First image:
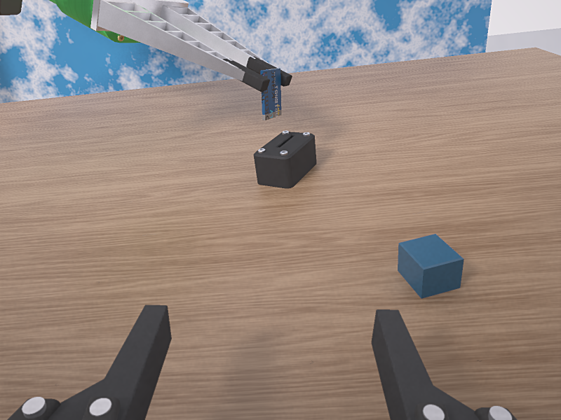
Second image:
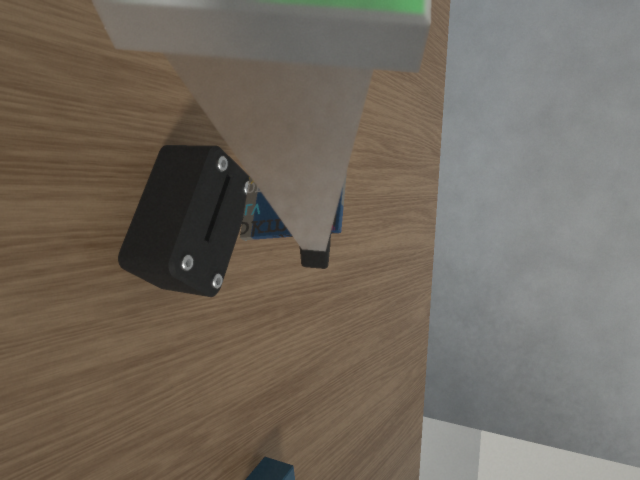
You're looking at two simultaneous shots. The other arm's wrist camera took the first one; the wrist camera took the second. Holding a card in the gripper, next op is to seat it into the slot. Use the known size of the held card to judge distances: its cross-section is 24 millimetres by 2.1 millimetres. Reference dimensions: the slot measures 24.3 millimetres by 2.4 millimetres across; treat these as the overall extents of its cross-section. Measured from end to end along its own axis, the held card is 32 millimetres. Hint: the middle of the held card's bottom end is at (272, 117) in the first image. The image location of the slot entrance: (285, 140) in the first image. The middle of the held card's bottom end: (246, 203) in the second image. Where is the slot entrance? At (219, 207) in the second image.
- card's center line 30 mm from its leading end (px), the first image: (270, 72)
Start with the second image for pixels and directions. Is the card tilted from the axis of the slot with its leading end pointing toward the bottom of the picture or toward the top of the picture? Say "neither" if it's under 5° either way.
down
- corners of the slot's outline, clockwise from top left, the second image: (228, 173), (232, 177), (209, 242), (205, 239)
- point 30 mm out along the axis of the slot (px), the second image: (296, 213)
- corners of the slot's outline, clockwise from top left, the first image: (276, 146), (292, 134), (295, 134), (279, 147)
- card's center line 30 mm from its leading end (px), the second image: (337, 193)
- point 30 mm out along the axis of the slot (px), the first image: (281, 98)
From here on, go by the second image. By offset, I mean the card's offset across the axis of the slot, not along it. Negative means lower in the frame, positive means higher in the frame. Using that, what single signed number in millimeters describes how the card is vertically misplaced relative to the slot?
+2 mm
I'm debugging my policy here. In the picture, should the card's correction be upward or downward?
Downward
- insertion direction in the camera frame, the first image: [0.11, 0.86, 0.49]
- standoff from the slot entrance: 17 mm
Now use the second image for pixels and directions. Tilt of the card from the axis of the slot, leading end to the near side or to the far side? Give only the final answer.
near side
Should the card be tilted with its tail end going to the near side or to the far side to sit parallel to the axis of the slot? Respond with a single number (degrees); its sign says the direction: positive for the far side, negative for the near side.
-4
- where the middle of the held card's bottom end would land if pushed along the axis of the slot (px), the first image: (274, 140)
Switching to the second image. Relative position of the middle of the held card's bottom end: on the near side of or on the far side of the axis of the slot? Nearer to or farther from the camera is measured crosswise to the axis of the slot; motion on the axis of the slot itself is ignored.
near side
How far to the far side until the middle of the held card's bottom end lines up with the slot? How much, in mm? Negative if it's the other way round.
8
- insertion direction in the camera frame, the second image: [-0.88, -0.08, 0.46]
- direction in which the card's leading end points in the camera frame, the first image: [0.02, 0.93, 0.37]
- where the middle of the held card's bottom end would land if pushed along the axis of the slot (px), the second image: (204, 200)
